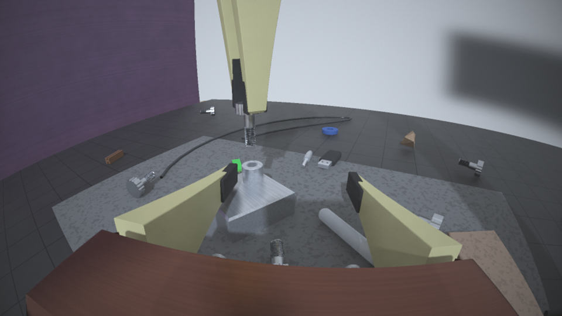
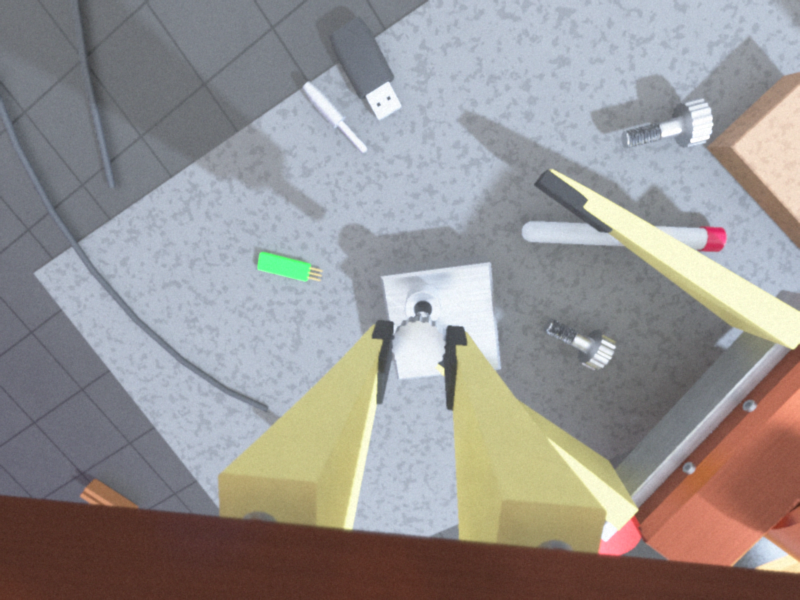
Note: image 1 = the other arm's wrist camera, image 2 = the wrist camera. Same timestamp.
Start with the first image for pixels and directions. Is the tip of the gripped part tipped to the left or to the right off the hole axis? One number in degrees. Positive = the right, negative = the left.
-1
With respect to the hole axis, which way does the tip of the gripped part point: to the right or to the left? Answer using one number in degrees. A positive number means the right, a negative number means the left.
-1
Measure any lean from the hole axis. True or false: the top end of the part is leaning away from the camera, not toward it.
True
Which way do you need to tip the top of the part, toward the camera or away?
toward
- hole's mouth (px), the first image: (252, 164)
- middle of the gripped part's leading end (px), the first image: (250, 145)
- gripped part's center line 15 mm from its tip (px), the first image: (249, 125)
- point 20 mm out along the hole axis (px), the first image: (250, 139)
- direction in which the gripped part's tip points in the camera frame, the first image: [0.01, 0.93, 0.36]
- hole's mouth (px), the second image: (422, 309)
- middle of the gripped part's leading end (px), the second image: (422, 320)
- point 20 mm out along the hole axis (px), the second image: (422, 323)
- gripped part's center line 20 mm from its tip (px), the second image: (420, 336)
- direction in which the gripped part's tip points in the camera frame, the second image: [0.10, -0.26, 0.96]
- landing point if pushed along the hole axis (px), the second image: (422, 309)
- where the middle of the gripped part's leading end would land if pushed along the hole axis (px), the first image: (252, 164)
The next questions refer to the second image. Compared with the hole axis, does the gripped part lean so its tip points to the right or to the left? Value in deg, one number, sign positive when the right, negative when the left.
1
